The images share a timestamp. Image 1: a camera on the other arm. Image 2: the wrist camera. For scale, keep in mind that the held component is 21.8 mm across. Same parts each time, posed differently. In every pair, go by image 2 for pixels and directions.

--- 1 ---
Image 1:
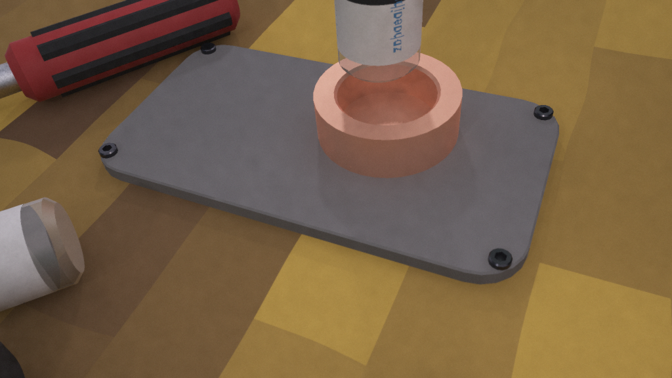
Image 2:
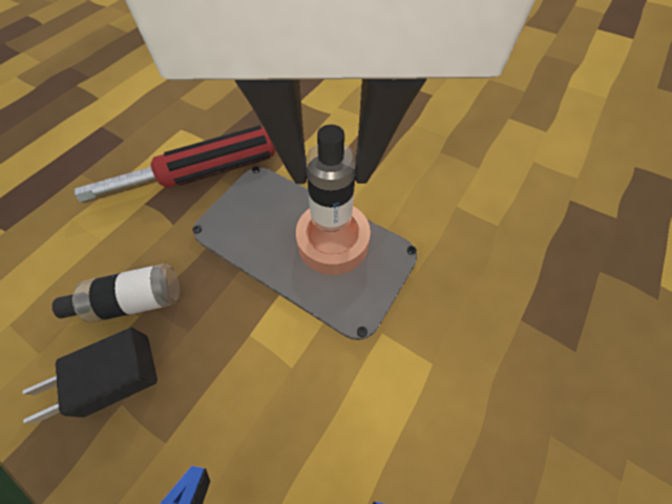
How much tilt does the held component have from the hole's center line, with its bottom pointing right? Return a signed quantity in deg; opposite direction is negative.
-0.8

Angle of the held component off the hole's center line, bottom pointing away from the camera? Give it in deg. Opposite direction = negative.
0.0

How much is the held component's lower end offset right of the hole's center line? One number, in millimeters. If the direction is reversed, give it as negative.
-0.7

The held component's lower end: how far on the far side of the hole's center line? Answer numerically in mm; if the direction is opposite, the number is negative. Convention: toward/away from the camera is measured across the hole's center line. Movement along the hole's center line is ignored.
5.5

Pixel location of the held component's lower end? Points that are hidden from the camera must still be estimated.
[331, 216]

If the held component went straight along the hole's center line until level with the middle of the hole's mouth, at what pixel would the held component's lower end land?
[331, 222]

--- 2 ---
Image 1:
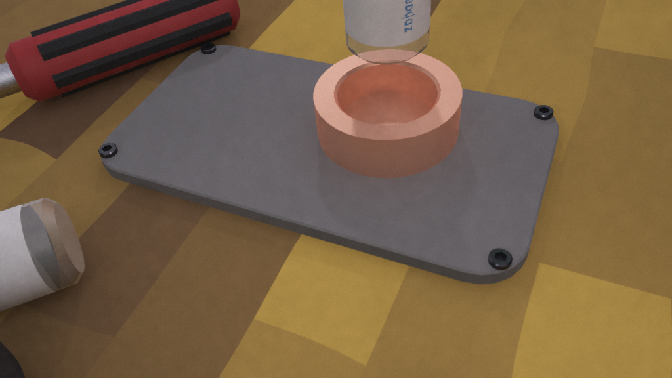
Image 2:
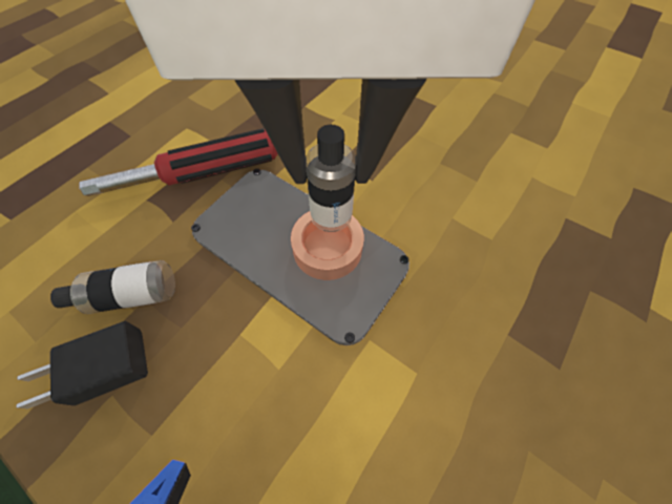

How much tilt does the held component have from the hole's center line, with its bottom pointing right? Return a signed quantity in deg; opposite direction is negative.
0.0

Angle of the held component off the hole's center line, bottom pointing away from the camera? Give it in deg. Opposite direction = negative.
0.0

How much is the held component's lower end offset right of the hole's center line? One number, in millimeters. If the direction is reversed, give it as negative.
2.3

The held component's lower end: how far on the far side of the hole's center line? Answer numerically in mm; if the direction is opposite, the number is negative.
6.5

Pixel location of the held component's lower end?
[331, 216]

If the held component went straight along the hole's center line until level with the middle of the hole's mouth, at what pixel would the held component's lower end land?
[331, 226]

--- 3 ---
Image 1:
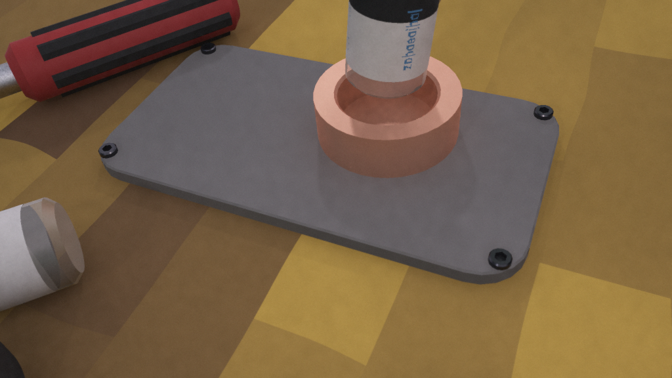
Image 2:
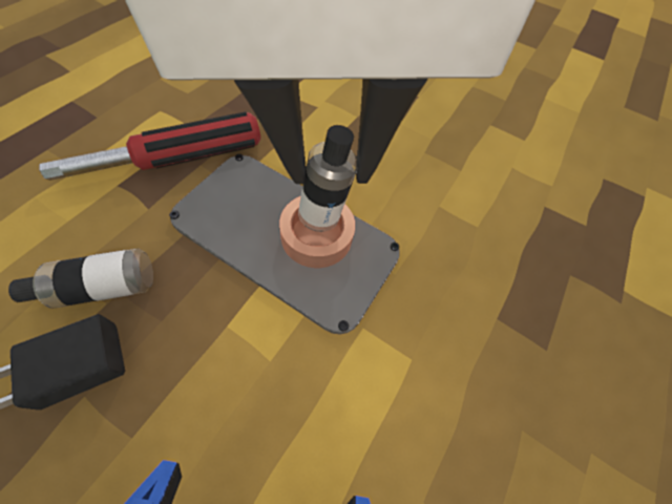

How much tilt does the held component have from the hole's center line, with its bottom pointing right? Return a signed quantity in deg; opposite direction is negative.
-6.4

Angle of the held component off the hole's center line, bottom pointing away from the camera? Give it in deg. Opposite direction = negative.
-0.4

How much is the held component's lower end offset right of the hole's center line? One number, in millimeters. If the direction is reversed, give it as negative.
0.0

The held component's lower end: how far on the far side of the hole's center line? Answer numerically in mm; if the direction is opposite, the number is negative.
3.3

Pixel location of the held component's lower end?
[318, 216]

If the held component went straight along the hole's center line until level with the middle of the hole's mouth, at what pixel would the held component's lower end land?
[318, 217]
